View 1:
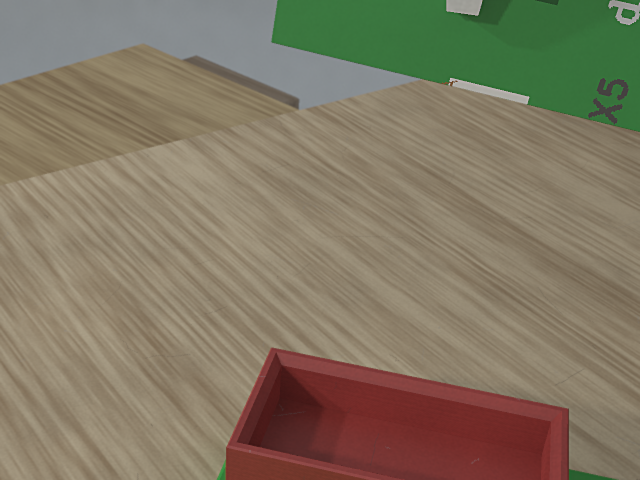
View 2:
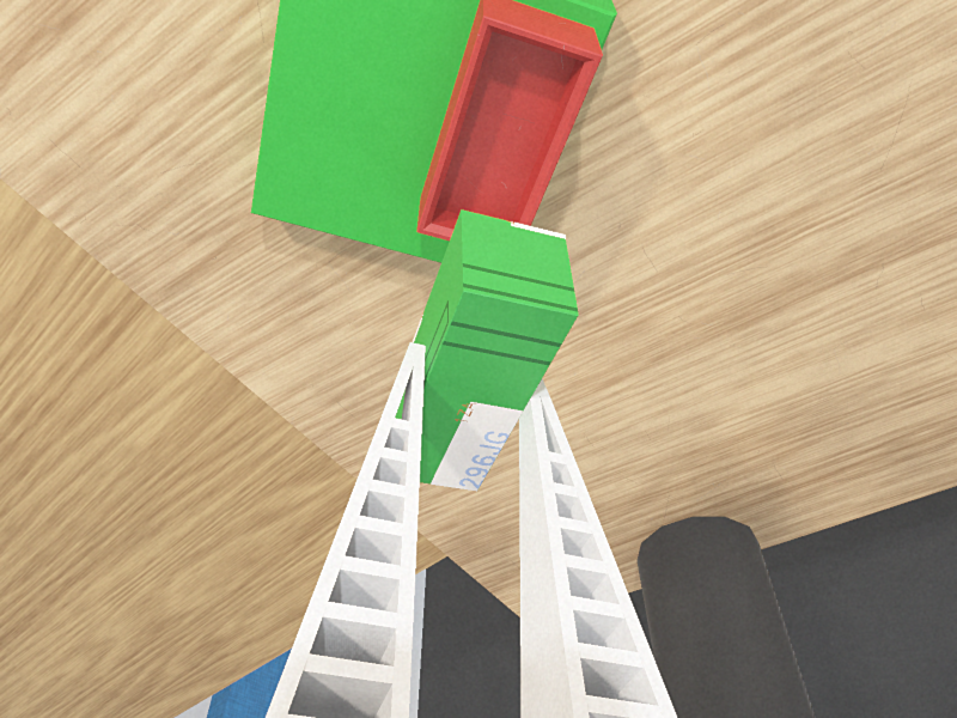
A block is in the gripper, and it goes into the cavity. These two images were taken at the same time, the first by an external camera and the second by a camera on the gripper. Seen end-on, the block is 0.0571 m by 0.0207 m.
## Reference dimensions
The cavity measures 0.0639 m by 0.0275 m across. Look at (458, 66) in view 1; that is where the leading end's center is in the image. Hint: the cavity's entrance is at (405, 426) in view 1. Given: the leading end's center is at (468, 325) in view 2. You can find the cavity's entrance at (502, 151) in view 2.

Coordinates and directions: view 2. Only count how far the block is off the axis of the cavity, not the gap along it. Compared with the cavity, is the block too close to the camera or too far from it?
Too close
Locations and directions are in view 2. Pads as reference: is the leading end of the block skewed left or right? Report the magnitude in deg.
left, 3 degrees
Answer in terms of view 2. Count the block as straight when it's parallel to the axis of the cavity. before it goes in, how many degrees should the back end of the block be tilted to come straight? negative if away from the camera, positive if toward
+6°
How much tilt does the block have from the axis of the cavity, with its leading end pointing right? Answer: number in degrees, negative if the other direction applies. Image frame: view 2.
-2
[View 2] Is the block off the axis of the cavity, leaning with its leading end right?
no
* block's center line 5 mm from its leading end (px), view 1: (465, 36)
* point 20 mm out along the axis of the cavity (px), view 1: (417, 355)
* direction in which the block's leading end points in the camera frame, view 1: [-0.17, 0.85, 0.49]
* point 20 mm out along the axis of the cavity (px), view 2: (503, 184)
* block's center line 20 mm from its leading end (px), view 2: (471, 397)
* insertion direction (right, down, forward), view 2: [0.00, -0.67, 0.75]
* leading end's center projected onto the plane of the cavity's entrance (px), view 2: (471, 140)
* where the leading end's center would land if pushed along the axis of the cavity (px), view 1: (395, 456)
